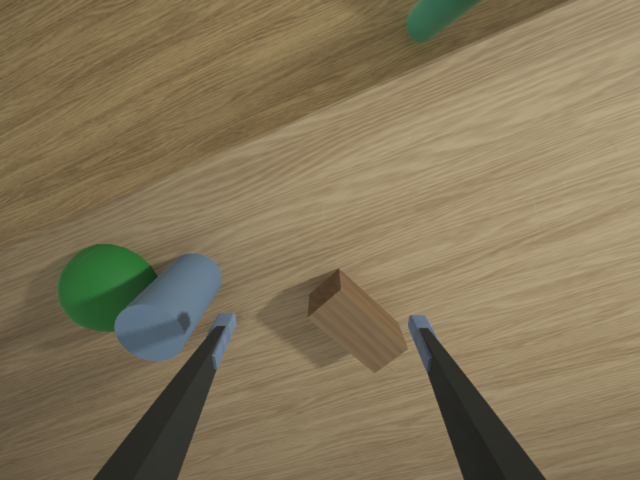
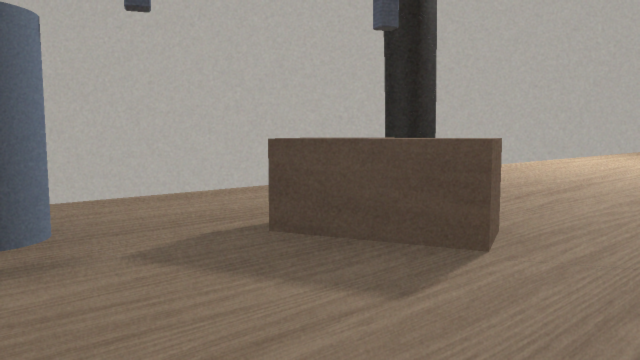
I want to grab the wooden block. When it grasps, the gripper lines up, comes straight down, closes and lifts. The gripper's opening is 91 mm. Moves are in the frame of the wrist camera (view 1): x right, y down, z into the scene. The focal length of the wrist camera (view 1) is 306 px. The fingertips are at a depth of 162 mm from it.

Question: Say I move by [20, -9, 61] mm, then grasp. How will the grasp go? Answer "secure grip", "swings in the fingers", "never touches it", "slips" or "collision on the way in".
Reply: slips

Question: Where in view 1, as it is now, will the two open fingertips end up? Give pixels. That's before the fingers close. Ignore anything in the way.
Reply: [286, 285] and [411, 287]

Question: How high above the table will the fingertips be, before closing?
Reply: 18 mm
